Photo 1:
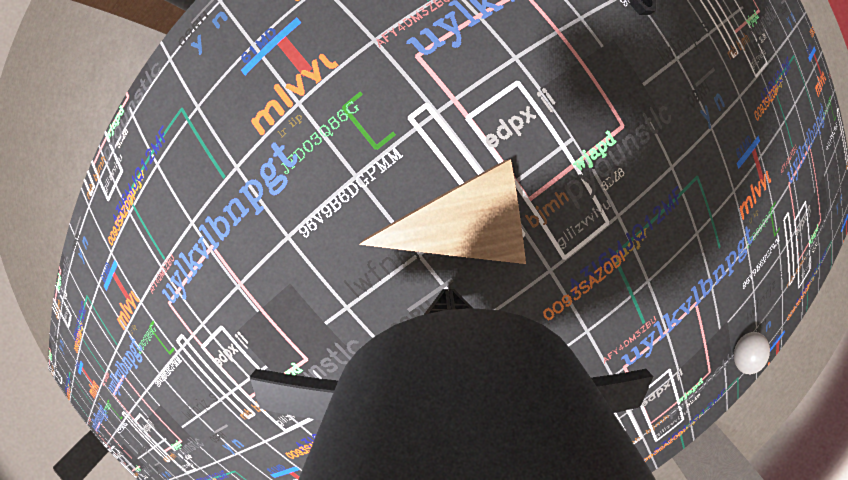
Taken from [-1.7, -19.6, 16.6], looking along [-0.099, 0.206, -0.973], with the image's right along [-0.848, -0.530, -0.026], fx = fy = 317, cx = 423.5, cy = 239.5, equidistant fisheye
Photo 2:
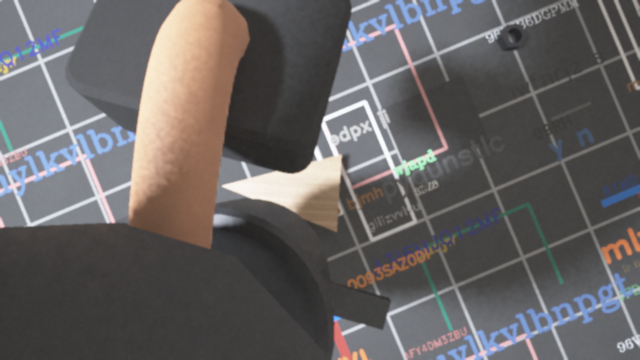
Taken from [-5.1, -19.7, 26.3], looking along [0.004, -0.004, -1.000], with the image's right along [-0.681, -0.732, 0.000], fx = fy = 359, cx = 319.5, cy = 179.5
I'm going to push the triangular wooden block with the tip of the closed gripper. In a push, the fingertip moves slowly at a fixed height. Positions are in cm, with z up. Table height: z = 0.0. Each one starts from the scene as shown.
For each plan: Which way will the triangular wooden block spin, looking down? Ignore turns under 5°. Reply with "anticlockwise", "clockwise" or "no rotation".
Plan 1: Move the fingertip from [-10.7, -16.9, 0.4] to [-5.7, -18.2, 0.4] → anticlockwise
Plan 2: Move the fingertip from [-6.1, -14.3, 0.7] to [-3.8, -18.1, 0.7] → clockwise
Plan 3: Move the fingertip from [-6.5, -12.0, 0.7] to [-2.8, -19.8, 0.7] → clockwise
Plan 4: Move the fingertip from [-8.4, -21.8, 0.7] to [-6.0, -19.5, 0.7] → no rotation
